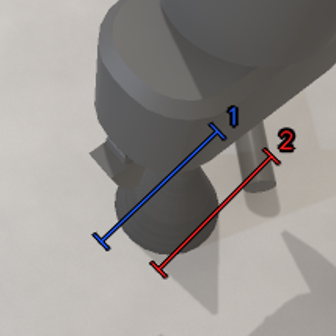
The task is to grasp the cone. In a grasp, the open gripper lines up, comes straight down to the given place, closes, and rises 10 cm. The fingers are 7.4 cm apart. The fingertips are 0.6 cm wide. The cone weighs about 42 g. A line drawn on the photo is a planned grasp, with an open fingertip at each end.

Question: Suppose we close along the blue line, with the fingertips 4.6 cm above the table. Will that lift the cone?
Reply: Yes
